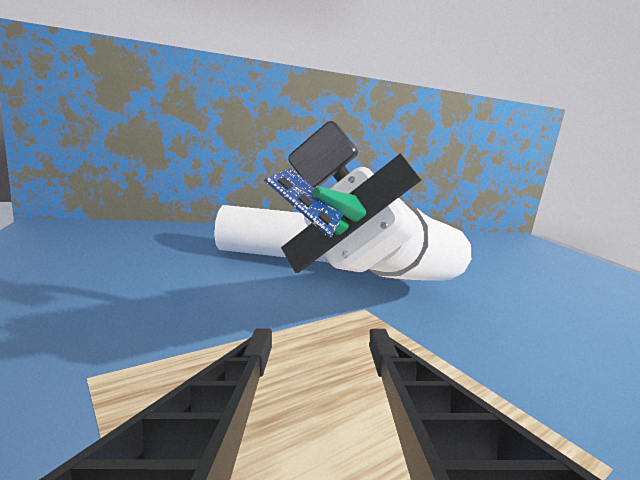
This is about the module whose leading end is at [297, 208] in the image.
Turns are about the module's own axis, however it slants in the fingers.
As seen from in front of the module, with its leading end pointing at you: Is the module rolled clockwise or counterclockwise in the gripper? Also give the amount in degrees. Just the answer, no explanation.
counterclockwise, 10°
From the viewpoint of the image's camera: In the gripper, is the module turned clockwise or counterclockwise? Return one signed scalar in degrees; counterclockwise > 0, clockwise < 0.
10
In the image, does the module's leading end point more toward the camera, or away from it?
toward
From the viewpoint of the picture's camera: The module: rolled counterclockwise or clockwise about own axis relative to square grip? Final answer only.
counterclockwise
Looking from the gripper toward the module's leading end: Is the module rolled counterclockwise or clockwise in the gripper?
clockwise
